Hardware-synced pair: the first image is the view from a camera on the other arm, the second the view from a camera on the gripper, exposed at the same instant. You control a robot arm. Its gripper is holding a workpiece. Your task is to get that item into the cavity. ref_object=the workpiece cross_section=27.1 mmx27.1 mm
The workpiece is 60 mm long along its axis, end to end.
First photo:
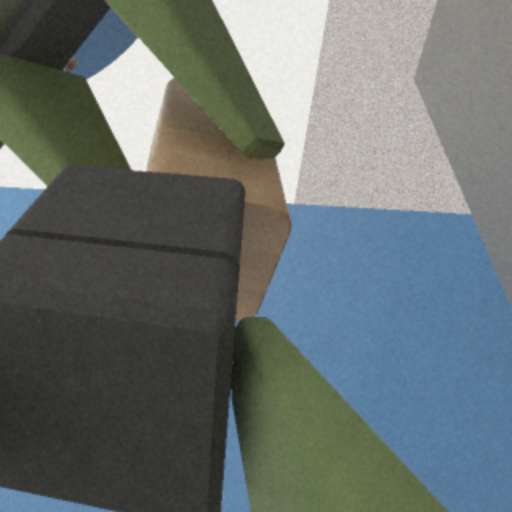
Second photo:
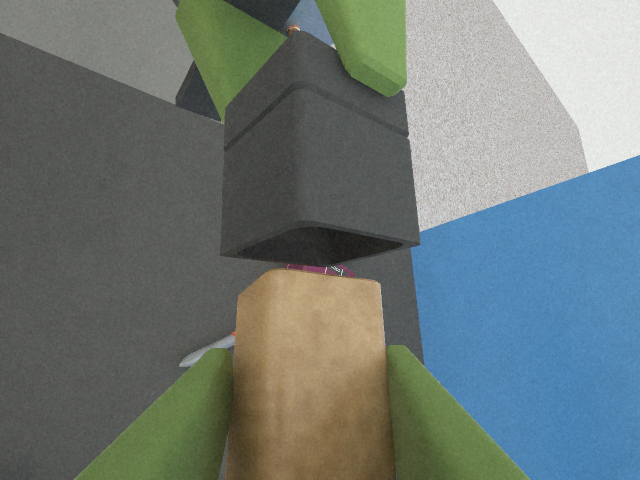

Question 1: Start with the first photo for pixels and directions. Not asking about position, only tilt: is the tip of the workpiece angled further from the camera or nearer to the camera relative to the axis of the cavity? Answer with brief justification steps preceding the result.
Tip at (204, 257)
50 mm back along its center line: (204, 143)
If it were straight, that would be at (222, 162)
The difference has a component of 14.3 px nearer to the camera
At about 3.5 px/mm, that's 14.3 / 3.5 = 4.1 mm
Its rear end leans asin(4.1 / 50) = 5° that way, so its tip points further from the camera
So: Further

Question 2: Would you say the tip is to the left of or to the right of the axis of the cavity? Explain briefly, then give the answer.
Tip at (204, 257), cavity at (148, 254)
Gap along the axis ≈ 7.2 mm
Pushed straight in, it lands at (200, 278)
Its miss has a component of 56.2 px to the right
Scale that way ≈ 5.68 px/mm
Offset = 56.2 / 5.68 = 9.9 mm
So: Right

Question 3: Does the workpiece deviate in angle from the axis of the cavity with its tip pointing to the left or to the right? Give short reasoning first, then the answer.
Tip at (204, 257)
50 mm back along its center line: (204, 143)
If it were straight, that would be at (222, 162)
The difference has a component of 22.1 px to the left
At about 3.78 px/mm, that's 22.1 / 3.78 = 5.8 mm
Its rear end leans asin(5.8 / 50) = 7° that way, so its tip points to the right
So: Right

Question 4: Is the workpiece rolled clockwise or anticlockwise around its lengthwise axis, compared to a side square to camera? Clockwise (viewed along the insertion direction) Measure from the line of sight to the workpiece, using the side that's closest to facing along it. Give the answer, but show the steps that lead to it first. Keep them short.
Across its tip, its midline runs from (137, 241) to (271, 273)
Square to the camera, that would run from (135, 255) to (275, 259)
So it's rolled about 15° anticlockwise
So: Anticlockwise

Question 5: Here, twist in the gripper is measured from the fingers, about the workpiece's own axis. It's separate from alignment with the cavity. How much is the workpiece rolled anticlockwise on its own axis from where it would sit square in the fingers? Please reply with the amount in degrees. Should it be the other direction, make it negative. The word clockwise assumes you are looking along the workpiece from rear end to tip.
-27

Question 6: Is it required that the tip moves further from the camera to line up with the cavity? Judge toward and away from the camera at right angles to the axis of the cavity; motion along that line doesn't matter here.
No

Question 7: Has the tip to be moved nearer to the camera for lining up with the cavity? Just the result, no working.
Yes

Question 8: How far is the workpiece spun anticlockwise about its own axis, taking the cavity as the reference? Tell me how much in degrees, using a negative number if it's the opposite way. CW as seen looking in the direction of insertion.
13
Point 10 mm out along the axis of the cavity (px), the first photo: (158, 228)
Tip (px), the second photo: (306, 289)
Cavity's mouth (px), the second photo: (318, 250)
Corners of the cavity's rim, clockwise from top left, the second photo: (228, 255), (305, 223), (411, 244), (326, 266)
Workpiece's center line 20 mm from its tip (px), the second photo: (306, 379)
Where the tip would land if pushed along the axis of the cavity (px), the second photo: (305, 259)

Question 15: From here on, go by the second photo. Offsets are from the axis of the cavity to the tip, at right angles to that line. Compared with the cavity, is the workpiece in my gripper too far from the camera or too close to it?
It's too far from the camera.

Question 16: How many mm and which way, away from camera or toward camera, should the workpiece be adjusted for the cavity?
9.6 mm toward the camera.
